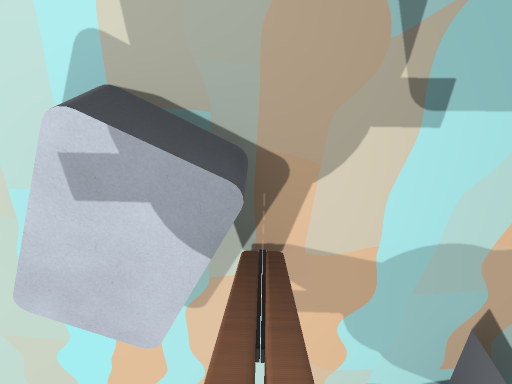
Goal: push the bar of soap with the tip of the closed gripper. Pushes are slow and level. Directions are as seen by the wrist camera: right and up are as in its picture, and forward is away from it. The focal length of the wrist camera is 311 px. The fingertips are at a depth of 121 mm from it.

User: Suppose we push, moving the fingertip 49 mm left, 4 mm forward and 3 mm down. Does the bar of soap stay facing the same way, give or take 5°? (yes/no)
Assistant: no

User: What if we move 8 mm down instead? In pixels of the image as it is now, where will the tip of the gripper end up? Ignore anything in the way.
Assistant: (262, 277)

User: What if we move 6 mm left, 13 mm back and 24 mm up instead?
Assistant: (246, 194)
